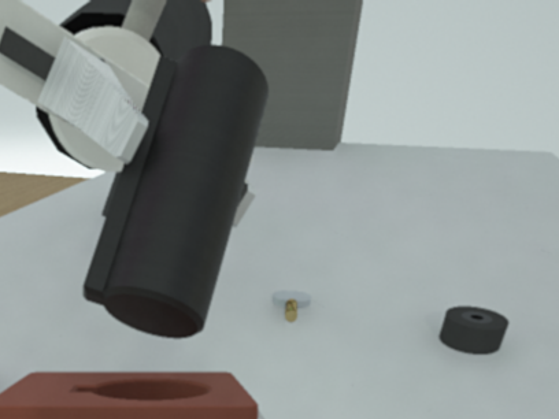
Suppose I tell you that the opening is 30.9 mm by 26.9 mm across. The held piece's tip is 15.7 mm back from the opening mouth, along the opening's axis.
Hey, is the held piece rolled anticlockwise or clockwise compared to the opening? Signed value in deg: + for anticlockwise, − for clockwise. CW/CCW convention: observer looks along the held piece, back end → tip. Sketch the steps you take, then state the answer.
Across its tip, its midline runs from [95, 299] to [205, 335]
Matched to the opening, that would run from [95, 301] to [205, 333]
So it's rolled about 5° anticlockwise
=> 5
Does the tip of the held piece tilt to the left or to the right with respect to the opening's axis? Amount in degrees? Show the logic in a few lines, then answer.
Tip at [150, 317]
50 mm back along its center line: [205, 134]
If it were straight, that would be at [149, 76]
The difference has a component of 60.4 px to the right
At about 4.38 px/mm, that's 60.4 / 4.38 = 13.8 mm
Its back end leans asin(13.8 / 50) = 16° that way, so its tip points to the left
=> 16 degrees left
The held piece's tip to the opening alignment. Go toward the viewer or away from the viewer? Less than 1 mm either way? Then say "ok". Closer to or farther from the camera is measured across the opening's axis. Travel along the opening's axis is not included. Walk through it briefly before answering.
Tip at [150, 317], opening at [150, 388]
Gap along the axis ≈ 15.7 mm
Pushed straight in, it lands at [150, 385]
Its miss has a component of 2.6 px away from the viewer
Scale that way ≈ 0.75 px/mm
Offset = 2.6 / 0.75 = 3.5 mm
=> toward
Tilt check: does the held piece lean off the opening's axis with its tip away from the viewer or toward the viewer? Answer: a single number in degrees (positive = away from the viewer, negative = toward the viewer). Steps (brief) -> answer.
If it were straight, the held piece would be seen about 87° from end-on
It's seen about 111° from end-on
Its back end leans 111 - 87 = 24° away from the viewer, so its tip points toward the viewer
=> -24
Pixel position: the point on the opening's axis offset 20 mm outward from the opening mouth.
[150, 299]
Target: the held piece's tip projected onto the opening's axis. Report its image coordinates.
[150, 318]
